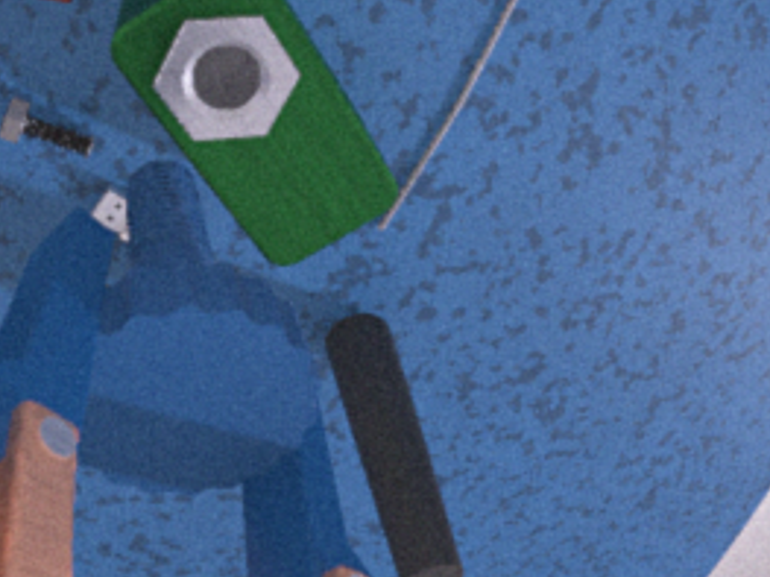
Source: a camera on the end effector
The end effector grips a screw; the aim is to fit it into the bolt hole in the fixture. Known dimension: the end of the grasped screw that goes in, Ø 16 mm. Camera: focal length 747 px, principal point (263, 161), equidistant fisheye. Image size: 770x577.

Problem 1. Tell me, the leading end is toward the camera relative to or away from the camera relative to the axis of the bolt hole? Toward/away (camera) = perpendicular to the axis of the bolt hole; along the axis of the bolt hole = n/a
Away
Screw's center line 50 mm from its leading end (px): (179, 339)
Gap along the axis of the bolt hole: 28.2 mm
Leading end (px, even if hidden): (161, 190)
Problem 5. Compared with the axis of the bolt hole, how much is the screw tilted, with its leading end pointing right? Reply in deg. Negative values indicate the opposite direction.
-4
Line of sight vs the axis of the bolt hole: 22°
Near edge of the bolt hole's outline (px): (225, 47)
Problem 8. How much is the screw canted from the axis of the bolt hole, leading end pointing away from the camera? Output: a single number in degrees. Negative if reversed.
1
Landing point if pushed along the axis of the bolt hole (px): (163, 134)
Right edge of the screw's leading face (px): (195, 187)
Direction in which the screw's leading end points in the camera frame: [-0.17, -0.44, 0.88]
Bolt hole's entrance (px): (226, 81)
